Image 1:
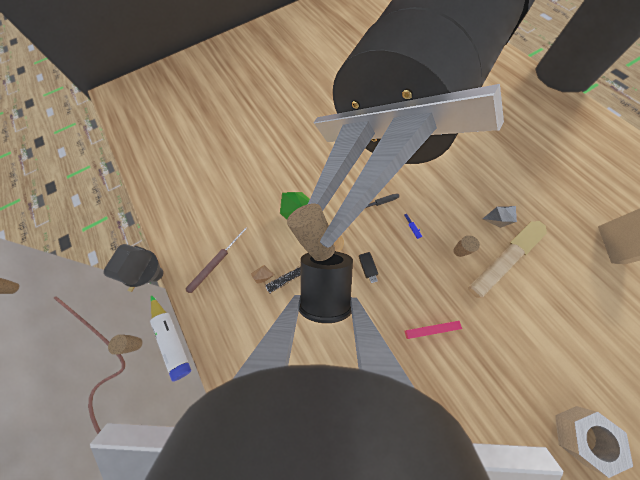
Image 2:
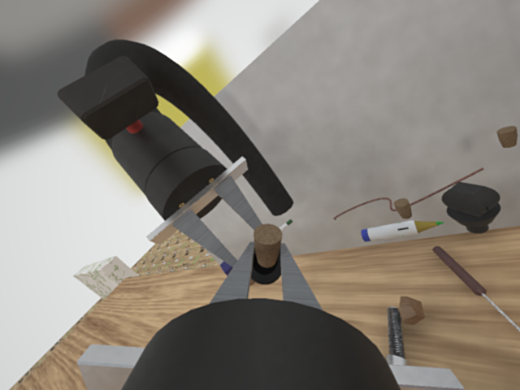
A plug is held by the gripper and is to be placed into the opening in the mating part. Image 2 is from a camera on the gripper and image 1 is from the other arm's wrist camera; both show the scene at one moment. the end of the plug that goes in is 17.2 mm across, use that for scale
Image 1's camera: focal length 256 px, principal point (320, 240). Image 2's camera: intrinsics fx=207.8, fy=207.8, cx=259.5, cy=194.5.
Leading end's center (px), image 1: (323, 252)
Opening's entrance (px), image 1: (326, 258)
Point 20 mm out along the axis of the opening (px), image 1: (328, 222)
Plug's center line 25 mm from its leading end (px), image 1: (304, 216)
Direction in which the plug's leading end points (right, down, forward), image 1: [0.39, 0.72, 0.57]
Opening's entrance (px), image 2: (264, 261)
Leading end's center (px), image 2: (266, 259)
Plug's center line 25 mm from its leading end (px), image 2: (267, 234)
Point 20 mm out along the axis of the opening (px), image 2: (264, 258)
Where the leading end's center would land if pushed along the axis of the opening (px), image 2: (266, 260)
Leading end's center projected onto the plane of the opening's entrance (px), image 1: (323, 258)
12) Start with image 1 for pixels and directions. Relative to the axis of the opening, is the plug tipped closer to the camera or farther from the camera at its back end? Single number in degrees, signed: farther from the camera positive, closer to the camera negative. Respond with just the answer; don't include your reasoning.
-22.5
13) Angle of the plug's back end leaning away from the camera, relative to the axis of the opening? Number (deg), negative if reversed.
-22.5
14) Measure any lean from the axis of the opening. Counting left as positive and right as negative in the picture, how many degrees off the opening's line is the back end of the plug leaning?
23.4°
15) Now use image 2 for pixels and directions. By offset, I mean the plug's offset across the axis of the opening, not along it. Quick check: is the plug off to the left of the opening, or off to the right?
It's off to the right.
